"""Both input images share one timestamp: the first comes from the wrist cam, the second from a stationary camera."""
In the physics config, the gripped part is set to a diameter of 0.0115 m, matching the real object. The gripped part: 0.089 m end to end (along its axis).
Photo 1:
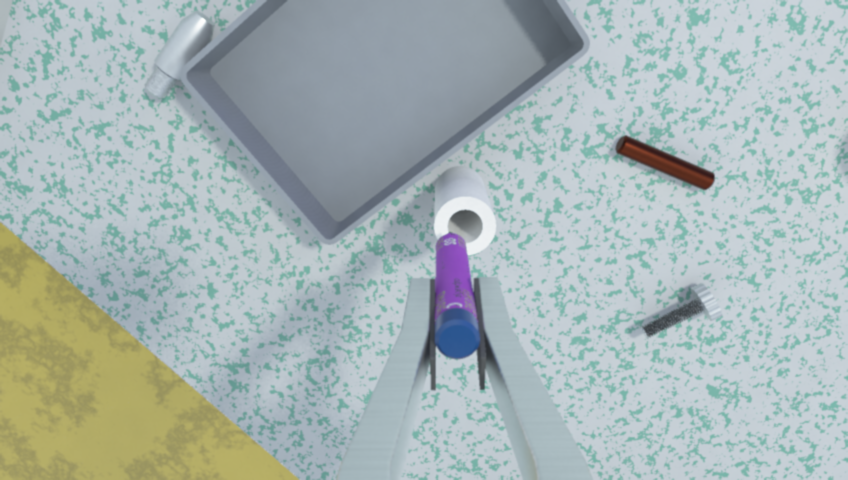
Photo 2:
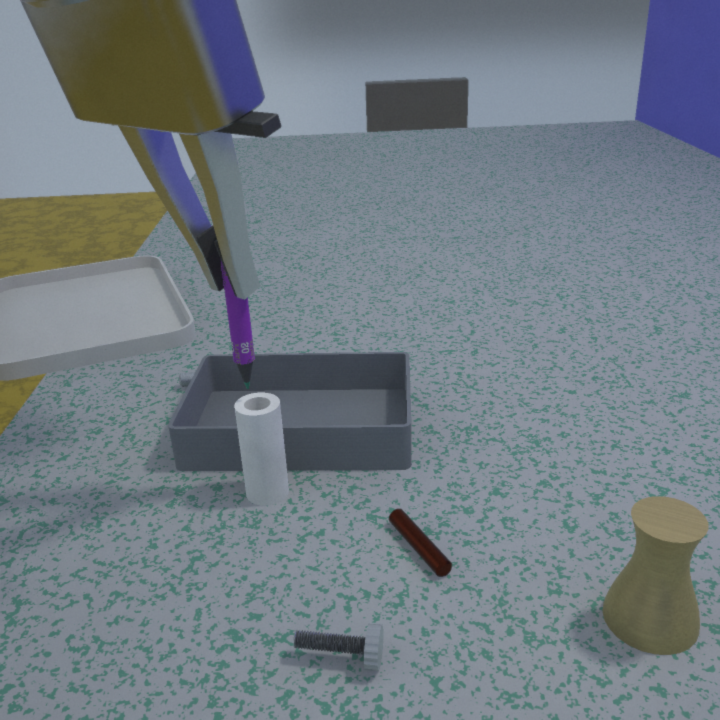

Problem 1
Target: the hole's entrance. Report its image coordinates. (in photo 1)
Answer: (465, 226)
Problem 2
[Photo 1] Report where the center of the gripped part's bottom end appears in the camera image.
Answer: (450, 232)
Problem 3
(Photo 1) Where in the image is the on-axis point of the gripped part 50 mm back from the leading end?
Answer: (453, 281)
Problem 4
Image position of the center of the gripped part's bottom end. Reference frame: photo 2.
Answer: (247, 388)
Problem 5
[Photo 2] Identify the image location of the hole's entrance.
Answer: (257, 403)
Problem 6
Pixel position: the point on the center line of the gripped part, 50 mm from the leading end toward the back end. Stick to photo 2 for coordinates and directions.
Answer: (237, 304)
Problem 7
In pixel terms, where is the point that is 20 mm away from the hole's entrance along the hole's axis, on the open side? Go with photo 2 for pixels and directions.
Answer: (253, 371)
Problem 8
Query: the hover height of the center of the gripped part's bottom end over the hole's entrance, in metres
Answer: 0.008 m
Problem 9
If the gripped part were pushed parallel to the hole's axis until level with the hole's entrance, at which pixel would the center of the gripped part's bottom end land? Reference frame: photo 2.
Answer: (249, 400)
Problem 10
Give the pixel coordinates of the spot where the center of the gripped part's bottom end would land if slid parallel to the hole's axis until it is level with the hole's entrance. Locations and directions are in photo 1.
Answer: (449, 226)
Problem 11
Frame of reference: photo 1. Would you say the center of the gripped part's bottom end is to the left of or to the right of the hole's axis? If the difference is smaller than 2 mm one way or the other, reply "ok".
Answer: Left
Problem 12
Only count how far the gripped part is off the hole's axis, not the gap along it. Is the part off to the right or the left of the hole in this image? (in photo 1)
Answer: The left
